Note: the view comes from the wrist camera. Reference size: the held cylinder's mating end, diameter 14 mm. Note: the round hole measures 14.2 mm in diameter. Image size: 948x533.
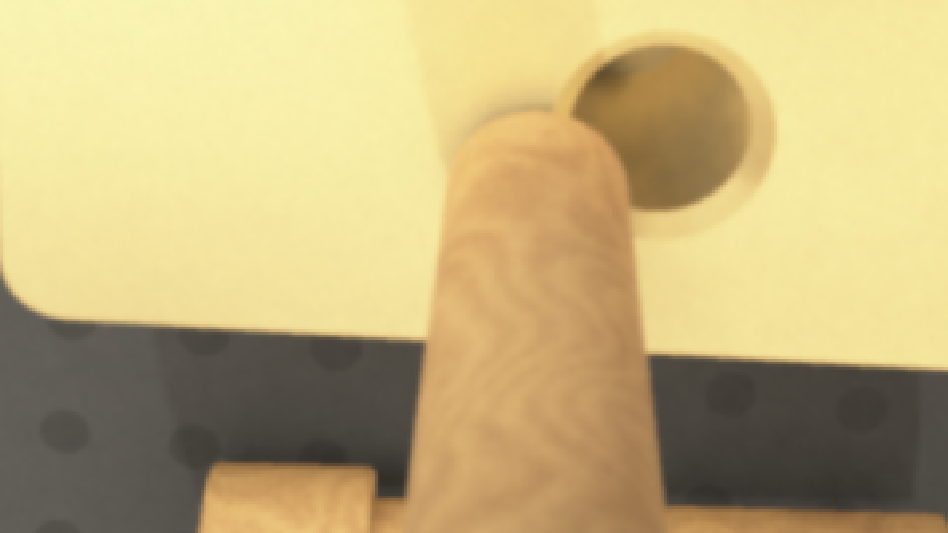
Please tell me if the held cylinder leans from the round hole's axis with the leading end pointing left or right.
Right

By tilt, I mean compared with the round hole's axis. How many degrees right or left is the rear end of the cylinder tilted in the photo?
3° left.

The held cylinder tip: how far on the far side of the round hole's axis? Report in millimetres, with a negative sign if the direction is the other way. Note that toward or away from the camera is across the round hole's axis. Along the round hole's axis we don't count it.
1.7

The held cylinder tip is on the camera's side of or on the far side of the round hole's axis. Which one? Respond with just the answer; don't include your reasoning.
Far side

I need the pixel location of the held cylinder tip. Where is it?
(536,196)

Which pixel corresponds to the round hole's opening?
(662,137)

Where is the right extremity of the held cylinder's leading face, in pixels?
(626,181)

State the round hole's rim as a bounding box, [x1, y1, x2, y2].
[570, 51, 754, 220]

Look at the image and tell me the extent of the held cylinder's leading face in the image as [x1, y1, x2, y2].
[445, 111, 627, 277]

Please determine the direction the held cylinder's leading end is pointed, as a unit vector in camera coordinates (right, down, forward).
[0.08, -0.33, 0.94]

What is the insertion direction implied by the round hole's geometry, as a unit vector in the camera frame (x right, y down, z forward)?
[0.03, -0.33, 0.94]

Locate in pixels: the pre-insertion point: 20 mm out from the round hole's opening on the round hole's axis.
(696,254)

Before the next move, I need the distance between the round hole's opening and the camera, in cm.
13.4 cm

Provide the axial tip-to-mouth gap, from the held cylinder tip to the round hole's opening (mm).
2.6 mm

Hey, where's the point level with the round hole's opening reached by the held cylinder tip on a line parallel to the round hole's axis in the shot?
(534,181)
